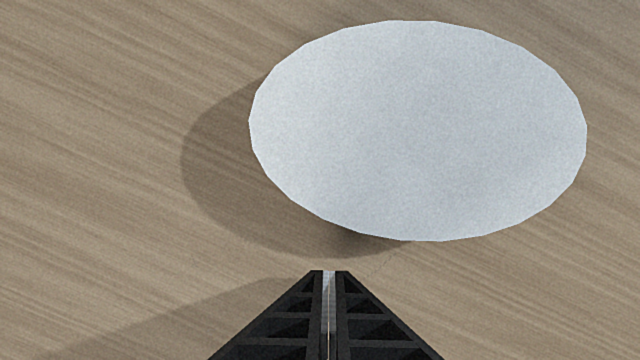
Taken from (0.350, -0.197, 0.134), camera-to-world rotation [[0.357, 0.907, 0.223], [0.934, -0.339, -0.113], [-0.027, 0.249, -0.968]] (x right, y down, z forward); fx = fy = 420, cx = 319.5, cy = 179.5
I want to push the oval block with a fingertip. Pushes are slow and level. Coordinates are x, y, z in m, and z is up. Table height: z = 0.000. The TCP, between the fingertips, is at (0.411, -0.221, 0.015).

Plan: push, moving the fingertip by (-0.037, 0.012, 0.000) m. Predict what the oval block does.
It slides, and turns clockwise by about 20° (seen from above).

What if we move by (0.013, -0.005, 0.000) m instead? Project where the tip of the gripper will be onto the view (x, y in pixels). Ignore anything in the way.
(328, 325)
